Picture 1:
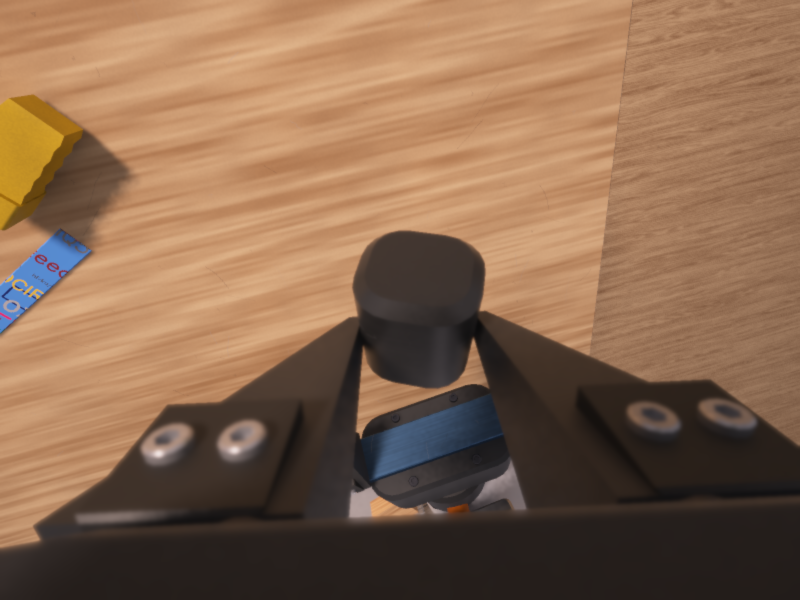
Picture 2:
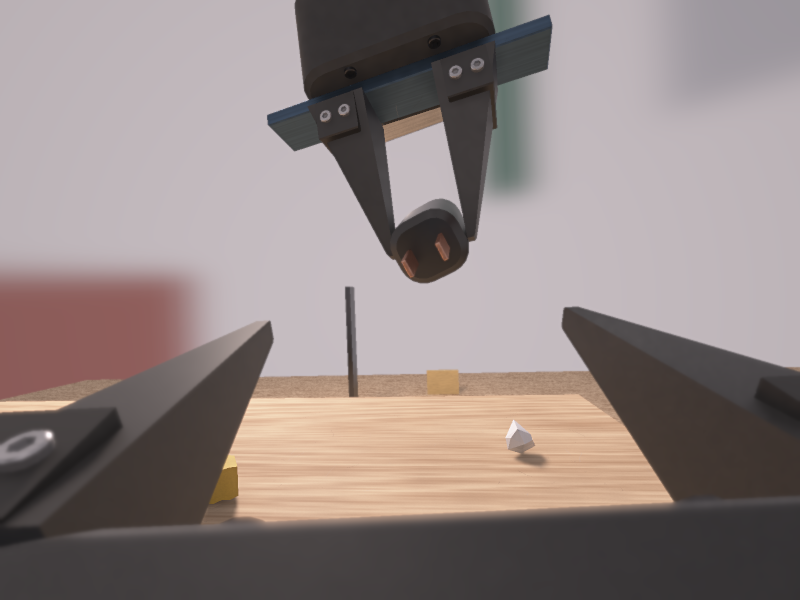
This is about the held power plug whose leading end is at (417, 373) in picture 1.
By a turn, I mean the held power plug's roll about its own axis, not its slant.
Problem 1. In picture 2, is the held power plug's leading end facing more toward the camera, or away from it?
toward
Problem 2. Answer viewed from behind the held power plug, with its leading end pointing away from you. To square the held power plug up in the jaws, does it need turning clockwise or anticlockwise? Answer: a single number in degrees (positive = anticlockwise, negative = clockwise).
14
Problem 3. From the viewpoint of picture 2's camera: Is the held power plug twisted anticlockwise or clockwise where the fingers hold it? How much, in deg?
anticlockwise, 14°
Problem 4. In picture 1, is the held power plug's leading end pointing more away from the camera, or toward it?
away
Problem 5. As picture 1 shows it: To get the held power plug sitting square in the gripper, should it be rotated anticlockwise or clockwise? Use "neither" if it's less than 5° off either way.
anticlockwise
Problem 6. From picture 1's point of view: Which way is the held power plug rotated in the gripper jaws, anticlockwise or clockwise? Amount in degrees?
clockwise, 14°
